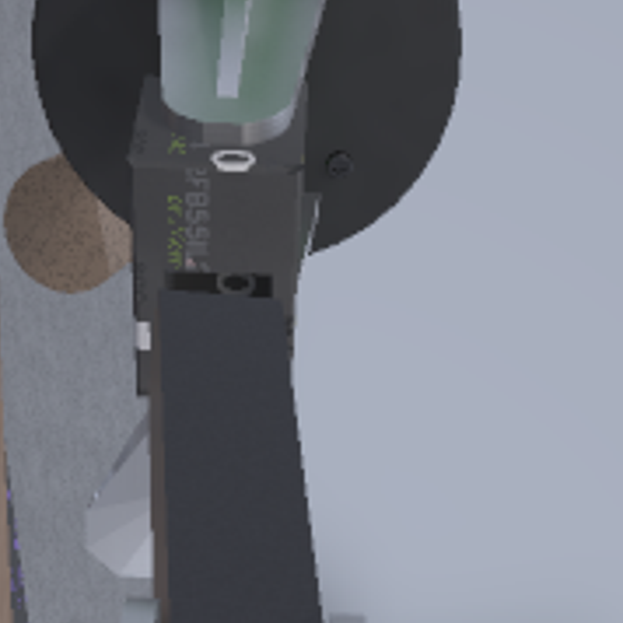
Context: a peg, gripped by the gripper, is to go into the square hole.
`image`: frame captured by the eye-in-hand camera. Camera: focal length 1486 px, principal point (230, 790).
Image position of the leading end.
(213, 346)

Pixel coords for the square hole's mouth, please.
(216, 322)

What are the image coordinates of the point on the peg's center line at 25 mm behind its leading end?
(221, 464)

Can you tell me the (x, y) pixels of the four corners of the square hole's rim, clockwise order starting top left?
(162, 271), (271, 276), (268, 370), (164, 365)

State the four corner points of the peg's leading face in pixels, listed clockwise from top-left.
(158, 287), (281, 298), (264, 401), (148, 392)

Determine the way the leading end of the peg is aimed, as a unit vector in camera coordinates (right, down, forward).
[-0.05, -0.77, 0.64]

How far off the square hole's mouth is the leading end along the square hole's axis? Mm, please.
30.6 mm

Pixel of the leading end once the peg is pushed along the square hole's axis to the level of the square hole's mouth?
(226, 226)

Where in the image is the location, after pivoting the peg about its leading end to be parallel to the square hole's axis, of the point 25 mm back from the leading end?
(199, 463)

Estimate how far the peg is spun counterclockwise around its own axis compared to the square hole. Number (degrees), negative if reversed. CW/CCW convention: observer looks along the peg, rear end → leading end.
-6

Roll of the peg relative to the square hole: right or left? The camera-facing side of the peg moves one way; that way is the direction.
Right

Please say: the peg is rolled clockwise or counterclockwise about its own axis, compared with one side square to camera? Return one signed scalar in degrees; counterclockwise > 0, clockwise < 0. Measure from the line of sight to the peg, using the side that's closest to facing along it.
-10

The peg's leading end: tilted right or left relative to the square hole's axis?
Left

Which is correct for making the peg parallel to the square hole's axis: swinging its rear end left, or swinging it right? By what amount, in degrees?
Left, 6°

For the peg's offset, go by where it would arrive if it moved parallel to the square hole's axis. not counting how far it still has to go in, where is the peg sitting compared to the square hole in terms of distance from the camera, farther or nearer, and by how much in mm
nearer, 15.9 mm

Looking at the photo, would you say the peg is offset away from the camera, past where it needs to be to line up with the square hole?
No
